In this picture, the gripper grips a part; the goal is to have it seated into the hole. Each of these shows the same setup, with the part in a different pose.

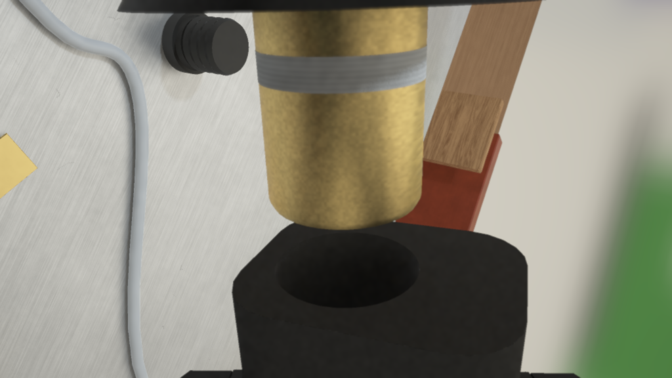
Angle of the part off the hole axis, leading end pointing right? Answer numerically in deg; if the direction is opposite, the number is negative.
0
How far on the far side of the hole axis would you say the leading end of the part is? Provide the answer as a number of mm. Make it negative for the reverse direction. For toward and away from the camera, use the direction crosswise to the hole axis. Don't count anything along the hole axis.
0.0
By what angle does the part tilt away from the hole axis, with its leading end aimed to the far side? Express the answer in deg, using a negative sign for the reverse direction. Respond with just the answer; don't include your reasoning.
0
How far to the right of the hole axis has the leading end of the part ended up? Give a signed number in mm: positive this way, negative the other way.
0.0
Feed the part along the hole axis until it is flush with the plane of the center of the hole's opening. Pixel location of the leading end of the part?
(346, 265)
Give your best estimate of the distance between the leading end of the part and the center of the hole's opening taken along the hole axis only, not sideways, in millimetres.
10.7

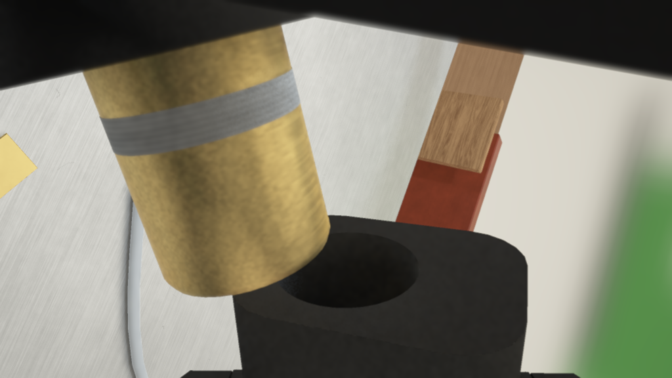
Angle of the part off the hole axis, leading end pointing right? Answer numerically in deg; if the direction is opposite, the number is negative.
10
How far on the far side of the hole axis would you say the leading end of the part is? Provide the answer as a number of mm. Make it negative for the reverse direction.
-7.7
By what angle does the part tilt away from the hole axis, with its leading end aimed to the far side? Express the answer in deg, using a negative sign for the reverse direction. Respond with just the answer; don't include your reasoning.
-2
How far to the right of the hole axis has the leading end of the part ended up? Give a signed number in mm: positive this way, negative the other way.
-12.7
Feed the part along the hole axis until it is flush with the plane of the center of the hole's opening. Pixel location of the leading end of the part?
(255, 304)
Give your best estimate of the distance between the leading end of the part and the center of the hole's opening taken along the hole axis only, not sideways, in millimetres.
7.8

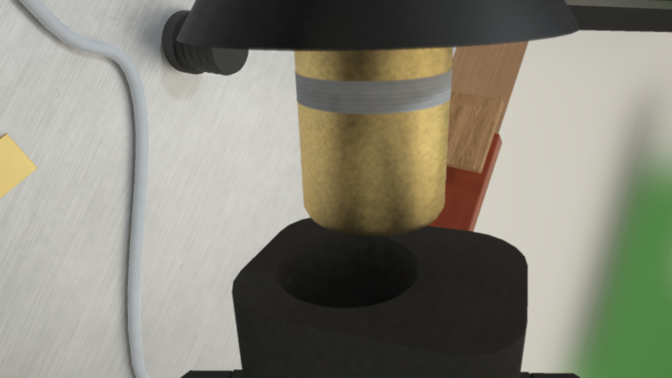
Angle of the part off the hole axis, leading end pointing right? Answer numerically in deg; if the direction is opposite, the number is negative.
0
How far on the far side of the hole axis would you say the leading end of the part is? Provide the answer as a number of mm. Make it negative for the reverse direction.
4.8
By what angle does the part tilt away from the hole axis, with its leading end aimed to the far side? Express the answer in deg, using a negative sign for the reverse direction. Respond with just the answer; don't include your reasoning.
0
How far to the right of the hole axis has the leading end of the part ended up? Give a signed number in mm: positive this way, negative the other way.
4.0
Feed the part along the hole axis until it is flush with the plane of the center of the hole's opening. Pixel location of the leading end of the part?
(373, 248)
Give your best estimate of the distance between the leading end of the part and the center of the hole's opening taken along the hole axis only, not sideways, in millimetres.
7.3

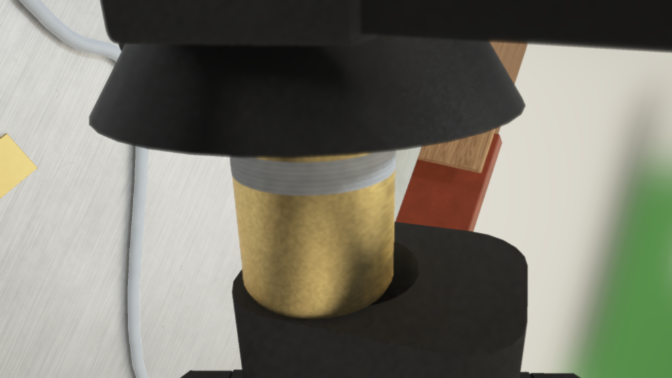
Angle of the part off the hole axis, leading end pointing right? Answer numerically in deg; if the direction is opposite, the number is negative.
0
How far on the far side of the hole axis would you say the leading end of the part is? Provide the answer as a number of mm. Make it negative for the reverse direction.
-3.0
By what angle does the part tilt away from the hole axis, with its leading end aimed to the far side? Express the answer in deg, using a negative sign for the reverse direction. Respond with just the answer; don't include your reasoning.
-1
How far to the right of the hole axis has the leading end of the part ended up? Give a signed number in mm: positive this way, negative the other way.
-4.0
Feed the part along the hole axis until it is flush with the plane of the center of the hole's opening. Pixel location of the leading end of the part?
(318, 277)
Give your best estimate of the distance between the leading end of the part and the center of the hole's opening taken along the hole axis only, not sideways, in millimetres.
0.3

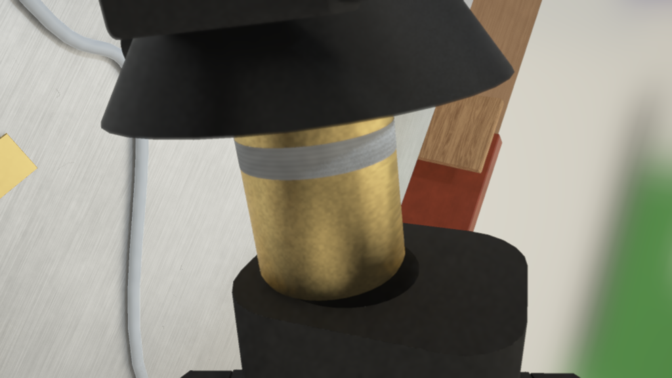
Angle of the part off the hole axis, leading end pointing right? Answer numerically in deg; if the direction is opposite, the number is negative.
5
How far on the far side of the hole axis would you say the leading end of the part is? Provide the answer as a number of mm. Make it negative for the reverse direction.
-0.7
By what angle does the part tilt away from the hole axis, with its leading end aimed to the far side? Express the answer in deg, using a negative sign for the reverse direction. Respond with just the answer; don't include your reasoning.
-2
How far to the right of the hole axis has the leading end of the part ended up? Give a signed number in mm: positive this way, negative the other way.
-2.0
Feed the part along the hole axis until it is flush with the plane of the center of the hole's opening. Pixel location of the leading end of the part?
(333, 268)
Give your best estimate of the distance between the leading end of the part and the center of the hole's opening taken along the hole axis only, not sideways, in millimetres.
1.1
